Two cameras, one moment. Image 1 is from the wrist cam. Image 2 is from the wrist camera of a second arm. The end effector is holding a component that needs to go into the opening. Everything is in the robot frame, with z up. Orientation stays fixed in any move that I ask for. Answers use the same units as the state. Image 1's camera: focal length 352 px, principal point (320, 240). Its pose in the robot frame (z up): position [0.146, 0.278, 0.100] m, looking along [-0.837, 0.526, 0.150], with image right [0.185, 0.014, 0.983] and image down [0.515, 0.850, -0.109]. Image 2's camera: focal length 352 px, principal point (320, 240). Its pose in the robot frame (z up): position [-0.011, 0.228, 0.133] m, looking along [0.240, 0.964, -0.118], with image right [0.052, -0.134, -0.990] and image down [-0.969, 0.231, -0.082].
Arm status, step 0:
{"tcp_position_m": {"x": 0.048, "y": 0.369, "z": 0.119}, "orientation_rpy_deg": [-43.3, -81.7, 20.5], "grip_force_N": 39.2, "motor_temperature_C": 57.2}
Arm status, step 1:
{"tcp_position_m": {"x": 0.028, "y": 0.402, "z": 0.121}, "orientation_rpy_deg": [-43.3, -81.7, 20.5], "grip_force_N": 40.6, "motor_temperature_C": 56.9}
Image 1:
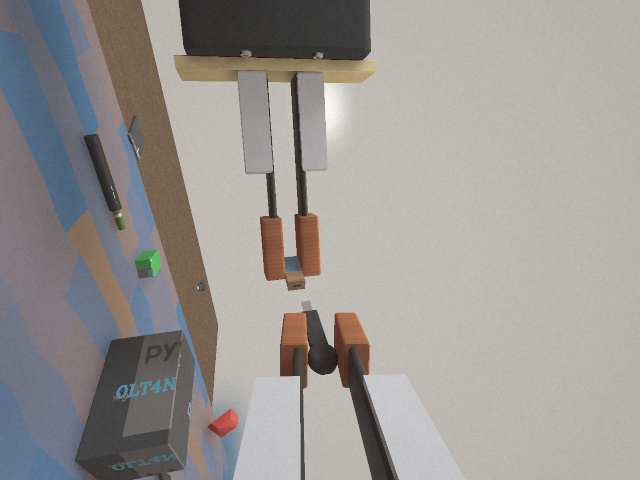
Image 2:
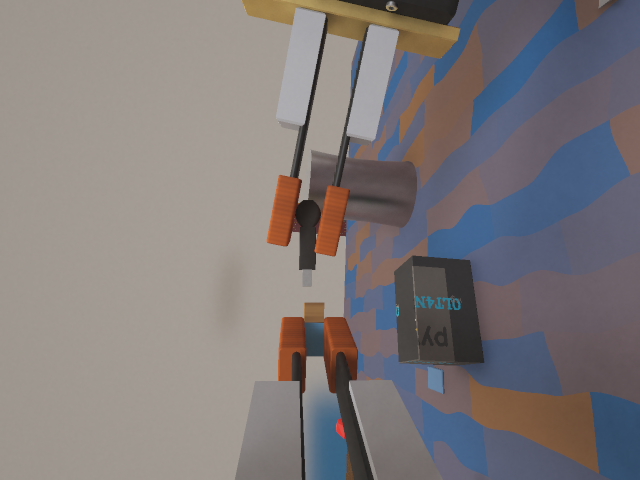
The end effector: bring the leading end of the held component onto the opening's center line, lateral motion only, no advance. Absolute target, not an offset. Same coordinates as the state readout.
{"x": 0.028, "y": 0.397, "z": 0.118}

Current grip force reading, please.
40.6 N

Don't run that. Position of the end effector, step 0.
{"x": 0.048, "y": 0.369, "z": 0.119}

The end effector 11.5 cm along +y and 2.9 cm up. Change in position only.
{"x": 0.000, "y": 0.115, "z": 0.029}
